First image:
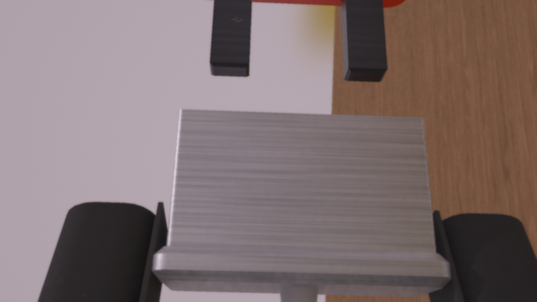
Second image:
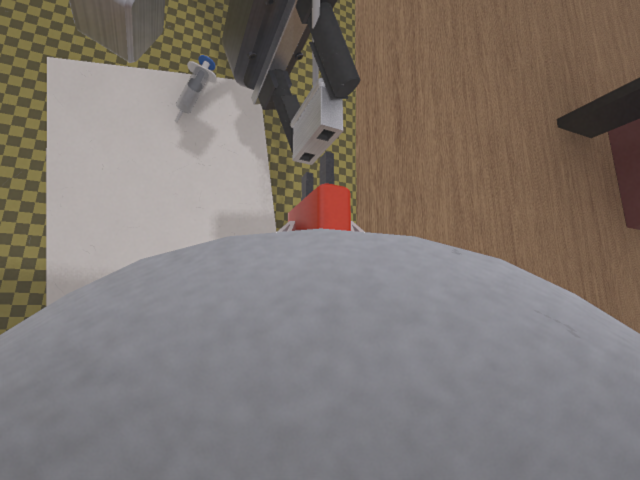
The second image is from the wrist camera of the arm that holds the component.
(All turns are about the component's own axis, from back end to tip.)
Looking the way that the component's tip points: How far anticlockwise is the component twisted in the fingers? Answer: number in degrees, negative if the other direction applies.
-25
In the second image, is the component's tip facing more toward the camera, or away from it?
away
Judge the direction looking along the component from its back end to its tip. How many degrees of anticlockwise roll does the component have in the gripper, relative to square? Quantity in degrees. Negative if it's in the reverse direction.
-25
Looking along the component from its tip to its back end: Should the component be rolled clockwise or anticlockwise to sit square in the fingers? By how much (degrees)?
clockwise, 25 degrees
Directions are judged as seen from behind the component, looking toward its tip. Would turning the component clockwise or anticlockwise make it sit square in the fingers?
anticlockwise
